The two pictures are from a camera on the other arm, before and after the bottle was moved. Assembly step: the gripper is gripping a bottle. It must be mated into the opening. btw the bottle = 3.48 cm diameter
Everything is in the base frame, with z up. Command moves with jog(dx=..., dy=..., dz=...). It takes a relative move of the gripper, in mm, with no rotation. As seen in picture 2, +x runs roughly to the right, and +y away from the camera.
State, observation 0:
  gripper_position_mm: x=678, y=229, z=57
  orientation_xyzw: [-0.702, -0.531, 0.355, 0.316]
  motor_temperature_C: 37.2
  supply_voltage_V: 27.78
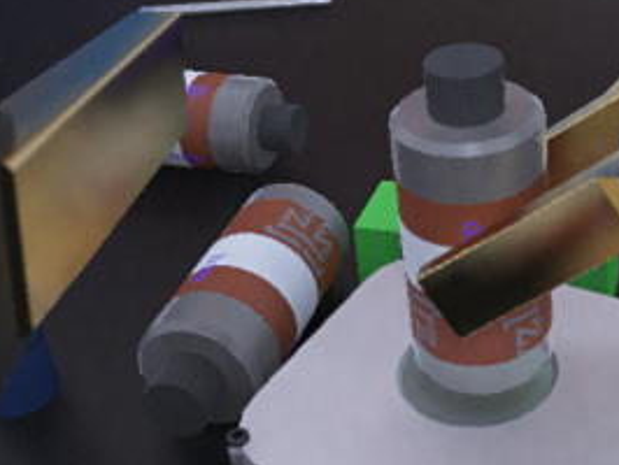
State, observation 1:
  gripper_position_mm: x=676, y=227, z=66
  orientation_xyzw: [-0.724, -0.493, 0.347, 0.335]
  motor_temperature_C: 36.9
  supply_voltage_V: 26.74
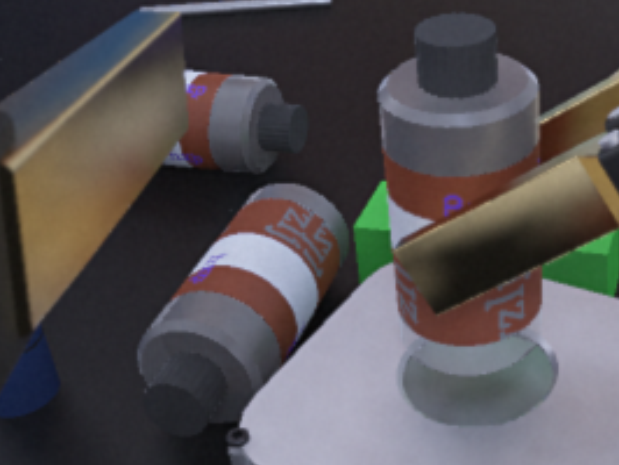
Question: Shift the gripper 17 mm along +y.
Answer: jog(dx=0, dy=17, dz=0)
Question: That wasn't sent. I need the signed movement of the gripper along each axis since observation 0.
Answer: x=-2, y=-2, z=9
